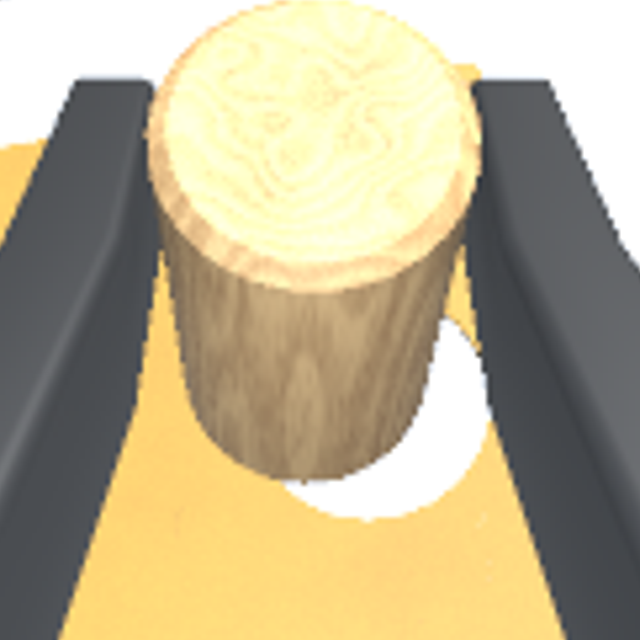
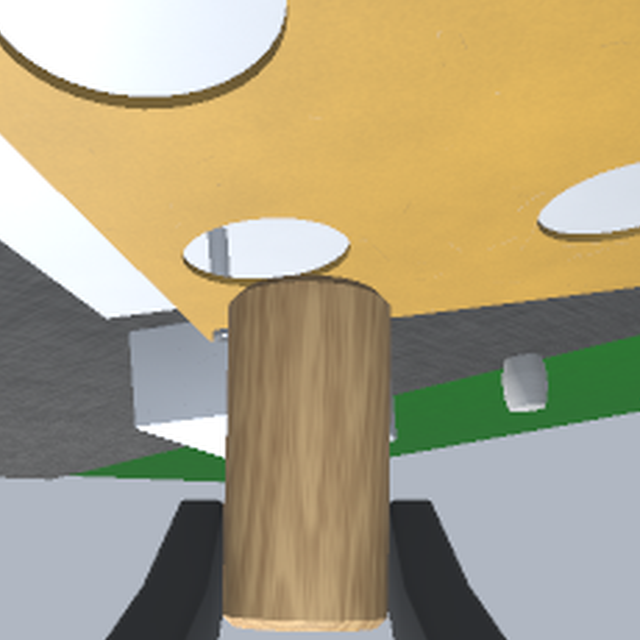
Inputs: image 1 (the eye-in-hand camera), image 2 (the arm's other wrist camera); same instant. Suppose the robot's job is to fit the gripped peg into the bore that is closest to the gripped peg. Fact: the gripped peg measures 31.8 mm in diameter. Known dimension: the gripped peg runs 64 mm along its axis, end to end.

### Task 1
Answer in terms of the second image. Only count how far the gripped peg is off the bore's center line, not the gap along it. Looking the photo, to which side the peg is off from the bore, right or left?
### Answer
Right
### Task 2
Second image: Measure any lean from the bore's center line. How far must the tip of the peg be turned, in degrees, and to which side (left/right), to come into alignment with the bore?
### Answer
5.4 degrees, left
